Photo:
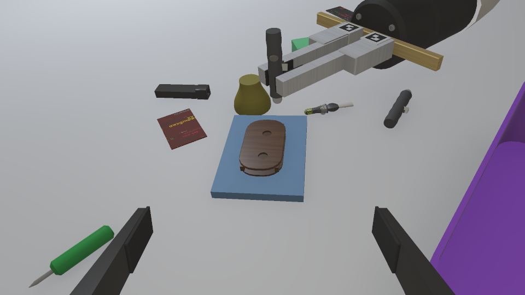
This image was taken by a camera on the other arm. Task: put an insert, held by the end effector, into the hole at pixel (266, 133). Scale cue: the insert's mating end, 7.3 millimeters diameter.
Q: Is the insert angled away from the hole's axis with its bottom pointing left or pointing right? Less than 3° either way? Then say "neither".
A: neither
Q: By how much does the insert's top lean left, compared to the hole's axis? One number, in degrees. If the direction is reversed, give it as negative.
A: 0
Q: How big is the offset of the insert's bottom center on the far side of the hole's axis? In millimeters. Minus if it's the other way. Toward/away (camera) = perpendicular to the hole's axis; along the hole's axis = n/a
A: 0
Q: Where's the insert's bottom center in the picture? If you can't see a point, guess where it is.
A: (277, 101)
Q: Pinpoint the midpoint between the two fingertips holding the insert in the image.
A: (270, 81)
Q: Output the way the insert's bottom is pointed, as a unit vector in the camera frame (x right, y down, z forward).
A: [0.08, 0.75, 0.66]
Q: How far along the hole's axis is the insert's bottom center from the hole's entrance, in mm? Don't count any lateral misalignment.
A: 30 mm
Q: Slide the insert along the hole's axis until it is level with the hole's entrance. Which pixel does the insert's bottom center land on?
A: (279, 132)
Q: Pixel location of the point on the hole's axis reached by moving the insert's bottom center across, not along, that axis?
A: (264, 102)
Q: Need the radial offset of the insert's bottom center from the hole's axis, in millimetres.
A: 10
